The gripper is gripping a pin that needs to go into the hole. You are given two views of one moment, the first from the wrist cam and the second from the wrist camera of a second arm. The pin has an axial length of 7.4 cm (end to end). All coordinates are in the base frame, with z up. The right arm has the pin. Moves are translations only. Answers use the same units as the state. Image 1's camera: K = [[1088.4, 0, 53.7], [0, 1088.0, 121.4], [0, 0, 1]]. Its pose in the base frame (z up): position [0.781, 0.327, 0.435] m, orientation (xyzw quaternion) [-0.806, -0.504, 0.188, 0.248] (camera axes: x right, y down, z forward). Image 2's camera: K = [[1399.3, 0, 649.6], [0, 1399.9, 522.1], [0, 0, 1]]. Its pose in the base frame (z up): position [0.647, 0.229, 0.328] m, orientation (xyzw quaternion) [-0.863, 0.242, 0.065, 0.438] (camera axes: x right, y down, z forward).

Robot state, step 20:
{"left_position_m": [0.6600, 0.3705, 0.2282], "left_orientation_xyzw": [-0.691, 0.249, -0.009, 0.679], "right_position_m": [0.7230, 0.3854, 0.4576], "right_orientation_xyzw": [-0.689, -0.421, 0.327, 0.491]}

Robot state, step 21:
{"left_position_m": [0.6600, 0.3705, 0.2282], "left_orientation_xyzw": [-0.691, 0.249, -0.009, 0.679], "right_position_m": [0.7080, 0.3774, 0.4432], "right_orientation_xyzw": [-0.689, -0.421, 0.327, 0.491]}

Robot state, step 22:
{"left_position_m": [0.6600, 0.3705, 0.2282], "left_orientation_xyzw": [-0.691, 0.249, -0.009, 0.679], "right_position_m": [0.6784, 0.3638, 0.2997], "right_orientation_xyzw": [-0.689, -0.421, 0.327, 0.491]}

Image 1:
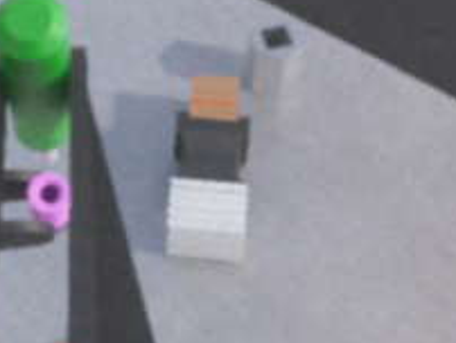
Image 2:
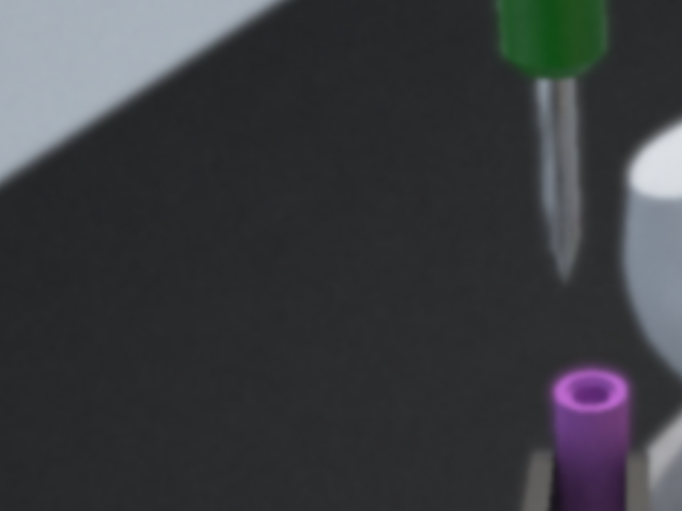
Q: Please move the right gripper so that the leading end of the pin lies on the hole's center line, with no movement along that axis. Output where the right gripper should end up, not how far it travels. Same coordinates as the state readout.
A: [0.6806, 0.3626, 0.2989]

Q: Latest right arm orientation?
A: [-0.689, -0.421, 0.327, 0.491]
